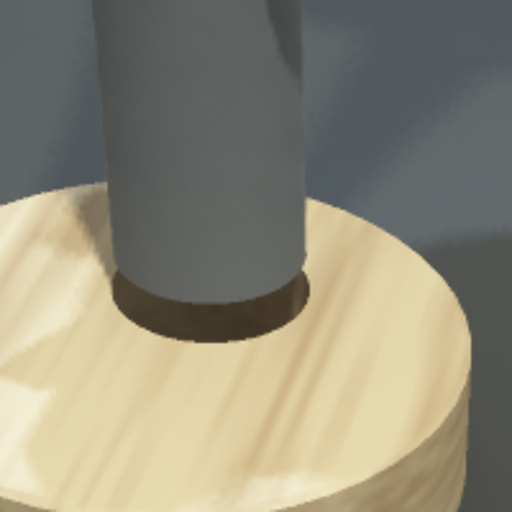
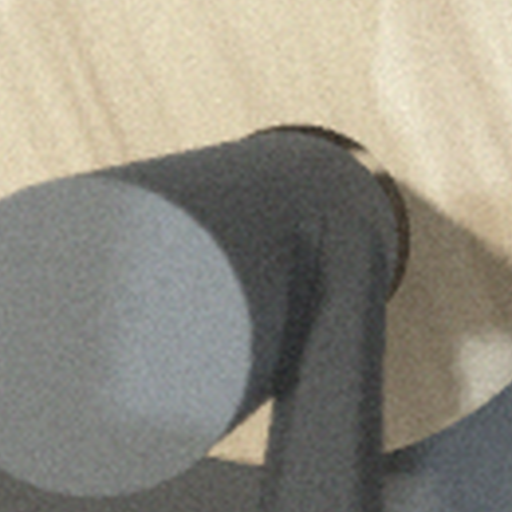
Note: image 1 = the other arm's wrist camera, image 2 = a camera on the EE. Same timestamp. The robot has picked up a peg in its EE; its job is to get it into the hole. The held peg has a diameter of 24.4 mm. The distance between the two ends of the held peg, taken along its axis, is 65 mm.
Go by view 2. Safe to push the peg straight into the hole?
Yes. It's lined up and straight, so slide it straight in.
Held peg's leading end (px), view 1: (210, 251)
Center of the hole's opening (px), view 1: (211, 287)
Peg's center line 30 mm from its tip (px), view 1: (199, 30)
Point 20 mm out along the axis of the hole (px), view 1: (204, 148)
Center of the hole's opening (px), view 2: (299, 235)
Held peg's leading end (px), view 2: (287, 242)
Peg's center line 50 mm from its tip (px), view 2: (149, 309)
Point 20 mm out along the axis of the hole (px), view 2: (253, 256)
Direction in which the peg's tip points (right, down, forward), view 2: [0.00, -0.13, 0.99]
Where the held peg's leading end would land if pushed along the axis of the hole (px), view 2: (298, 236)
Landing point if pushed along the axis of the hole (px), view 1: (212, 287)
